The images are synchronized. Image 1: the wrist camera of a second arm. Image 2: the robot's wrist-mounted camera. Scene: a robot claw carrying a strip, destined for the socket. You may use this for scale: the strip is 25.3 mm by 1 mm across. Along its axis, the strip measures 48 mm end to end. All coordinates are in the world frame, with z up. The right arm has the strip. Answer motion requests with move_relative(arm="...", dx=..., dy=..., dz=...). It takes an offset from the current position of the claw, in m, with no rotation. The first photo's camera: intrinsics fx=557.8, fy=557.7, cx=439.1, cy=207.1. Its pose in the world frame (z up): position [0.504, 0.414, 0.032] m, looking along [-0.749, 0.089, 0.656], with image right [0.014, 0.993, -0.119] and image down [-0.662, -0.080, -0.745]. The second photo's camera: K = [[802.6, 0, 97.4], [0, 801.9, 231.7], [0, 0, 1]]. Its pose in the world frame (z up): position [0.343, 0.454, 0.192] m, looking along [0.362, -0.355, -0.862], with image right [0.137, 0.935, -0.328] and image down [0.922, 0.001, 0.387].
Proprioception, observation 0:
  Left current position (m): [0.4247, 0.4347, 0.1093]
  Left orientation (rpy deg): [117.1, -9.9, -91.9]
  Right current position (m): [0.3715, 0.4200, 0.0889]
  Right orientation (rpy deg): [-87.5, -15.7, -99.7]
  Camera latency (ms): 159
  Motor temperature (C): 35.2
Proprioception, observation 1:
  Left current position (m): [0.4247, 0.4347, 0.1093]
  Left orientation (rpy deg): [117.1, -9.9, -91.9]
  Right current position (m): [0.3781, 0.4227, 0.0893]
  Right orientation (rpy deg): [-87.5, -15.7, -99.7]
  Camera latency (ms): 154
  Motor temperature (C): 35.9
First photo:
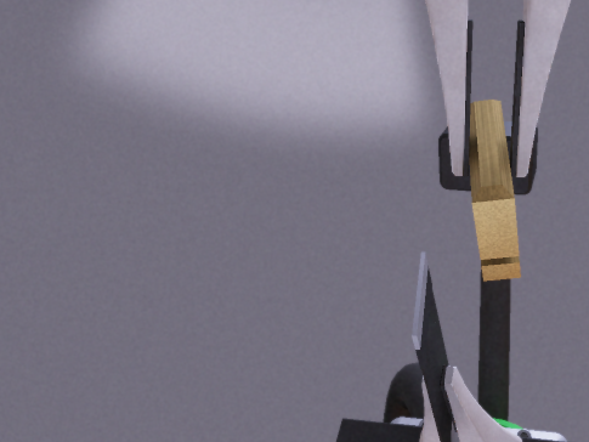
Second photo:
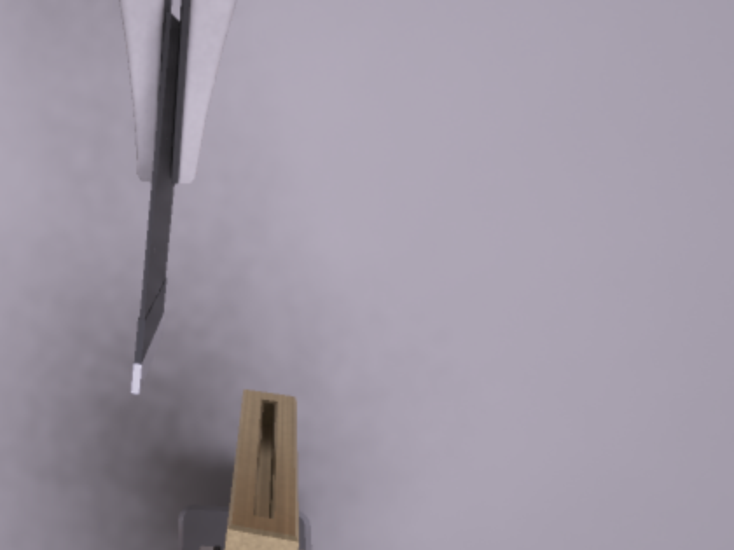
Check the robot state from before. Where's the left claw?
[0.4247, 0.4347, 0.1093]
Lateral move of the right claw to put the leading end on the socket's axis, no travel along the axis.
move_relative(arm="right", dx=0.0014, dy=0.0191, dz=0.0122)
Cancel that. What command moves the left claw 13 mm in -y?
move_relative(arm="left", dx=0.0000, dy=-0.0130, dz=0.0000)
